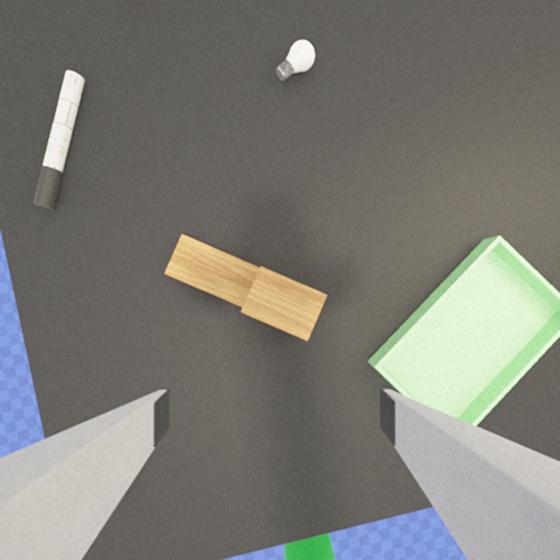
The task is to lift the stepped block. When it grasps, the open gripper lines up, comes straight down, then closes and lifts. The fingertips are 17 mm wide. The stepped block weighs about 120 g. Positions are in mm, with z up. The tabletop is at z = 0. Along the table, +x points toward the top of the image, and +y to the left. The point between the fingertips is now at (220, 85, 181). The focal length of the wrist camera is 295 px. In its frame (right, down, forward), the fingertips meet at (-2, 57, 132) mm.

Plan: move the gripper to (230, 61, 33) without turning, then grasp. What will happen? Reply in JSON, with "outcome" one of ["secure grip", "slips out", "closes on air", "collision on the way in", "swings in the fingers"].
{"outcome": "slips out"}
